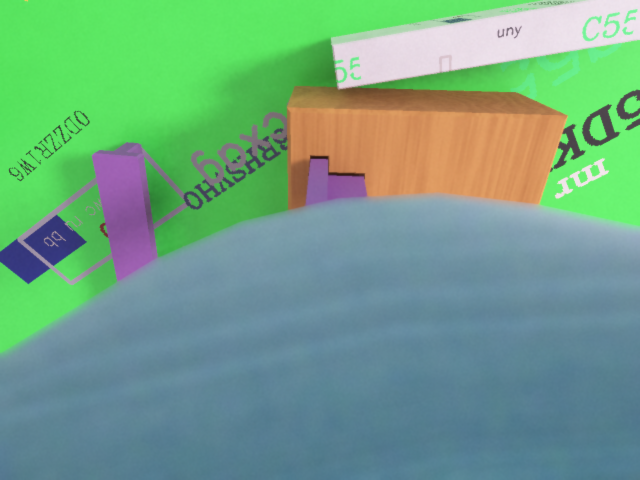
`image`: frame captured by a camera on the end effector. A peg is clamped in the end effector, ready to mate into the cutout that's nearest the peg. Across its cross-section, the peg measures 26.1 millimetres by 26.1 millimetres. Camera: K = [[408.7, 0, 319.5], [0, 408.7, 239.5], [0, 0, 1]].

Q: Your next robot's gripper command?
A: It's lined up and straight, so push it straight in.
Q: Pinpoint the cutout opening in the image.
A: (336,182)
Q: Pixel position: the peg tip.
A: (336,183)
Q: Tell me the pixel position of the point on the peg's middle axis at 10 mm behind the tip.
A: (336,192)
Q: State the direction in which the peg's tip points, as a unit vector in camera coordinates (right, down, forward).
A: [0.02, -0.53, 0.85]
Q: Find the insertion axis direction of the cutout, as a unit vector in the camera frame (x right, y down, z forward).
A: [0.01, -0.50, 0.87]
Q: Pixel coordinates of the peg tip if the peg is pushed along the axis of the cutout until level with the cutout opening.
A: (336,183)
